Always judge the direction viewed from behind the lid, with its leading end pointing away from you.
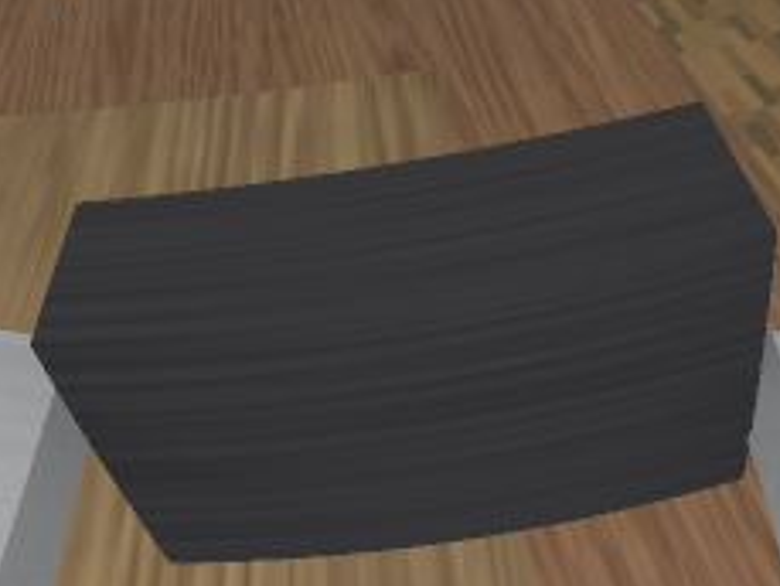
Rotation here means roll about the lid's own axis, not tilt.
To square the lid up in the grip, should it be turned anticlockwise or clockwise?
clockwise

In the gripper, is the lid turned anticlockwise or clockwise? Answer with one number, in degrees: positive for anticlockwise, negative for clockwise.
11
